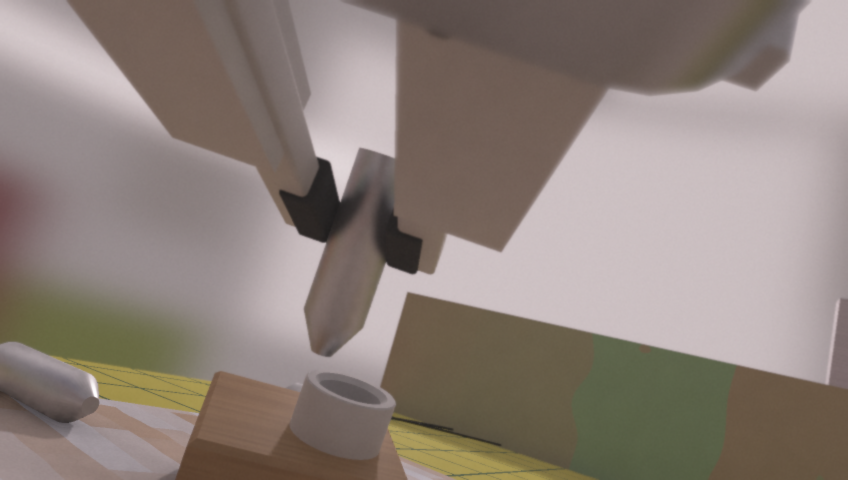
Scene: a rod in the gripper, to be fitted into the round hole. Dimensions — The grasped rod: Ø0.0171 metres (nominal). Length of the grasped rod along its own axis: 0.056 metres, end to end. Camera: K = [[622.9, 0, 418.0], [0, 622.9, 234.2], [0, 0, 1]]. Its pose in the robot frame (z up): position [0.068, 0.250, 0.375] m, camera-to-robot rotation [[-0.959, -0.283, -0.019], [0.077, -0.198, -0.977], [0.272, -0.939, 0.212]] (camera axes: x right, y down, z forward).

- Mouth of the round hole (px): (351, 387)
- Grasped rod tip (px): (321, 353)
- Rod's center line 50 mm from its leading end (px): (381, 179)
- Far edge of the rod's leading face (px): (322, 350)
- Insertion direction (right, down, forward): [-0.33, 0.94, 0.02]
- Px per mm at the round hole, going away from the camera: 1.1
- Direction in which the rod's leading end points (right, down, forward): [-0.33, 0.94, 0.02]
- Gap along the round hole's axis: 0.62 cm
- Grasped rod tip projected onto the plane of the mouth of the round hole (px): (313, 374)
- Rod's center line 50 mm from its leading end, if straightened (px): (381, 179)
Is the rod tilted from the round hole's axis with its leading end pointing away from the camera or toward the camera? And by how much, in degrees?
0.0°
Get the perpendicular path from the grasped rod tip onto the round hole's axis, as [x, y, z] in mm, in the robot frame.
[-10.9, 0.2, -0.6]
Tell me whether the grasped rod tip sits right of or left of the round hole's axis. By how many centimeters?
Left, 1.09 cm
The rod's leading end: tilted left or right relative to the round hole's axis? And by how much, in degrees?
0.0°
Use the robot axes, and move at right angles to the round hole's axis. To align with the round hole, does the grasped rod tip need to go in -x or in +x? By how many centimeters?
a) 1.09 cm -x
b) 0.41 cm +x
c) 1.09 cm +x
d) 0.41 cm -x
a
